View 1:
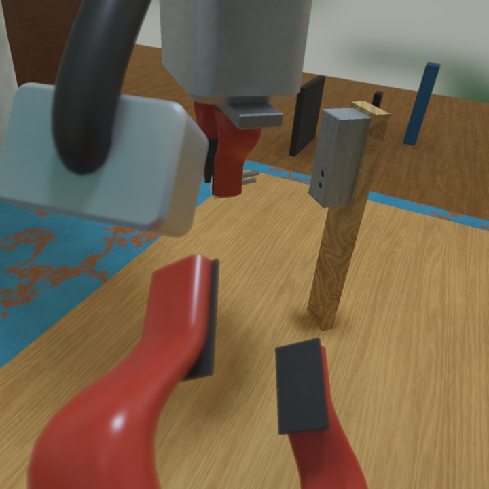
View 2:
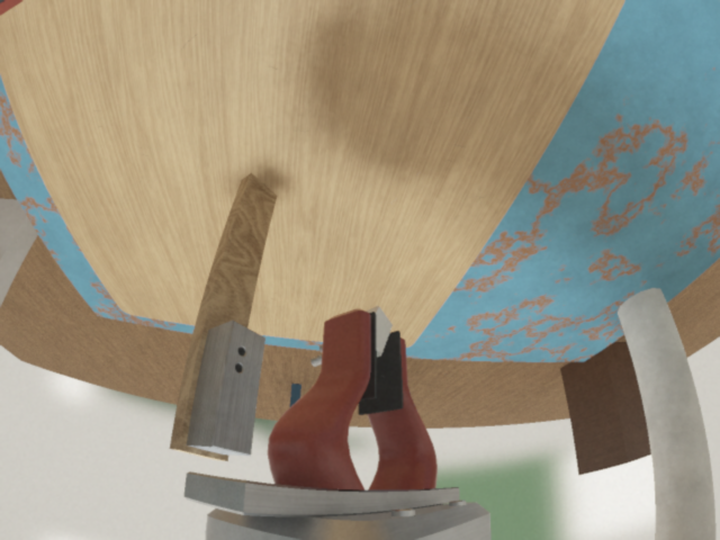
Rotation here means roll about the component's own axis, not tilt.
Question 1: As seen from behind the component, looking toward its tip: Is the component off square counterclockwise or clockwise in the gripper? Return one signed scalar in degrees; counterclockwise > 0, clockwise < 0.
-32.1

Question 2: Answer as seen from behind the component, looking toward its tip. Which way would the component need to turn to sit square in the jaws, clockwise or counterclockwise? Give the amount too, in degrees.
32.1° counterclockwise

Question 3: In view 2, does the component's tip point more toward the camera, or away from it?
Away
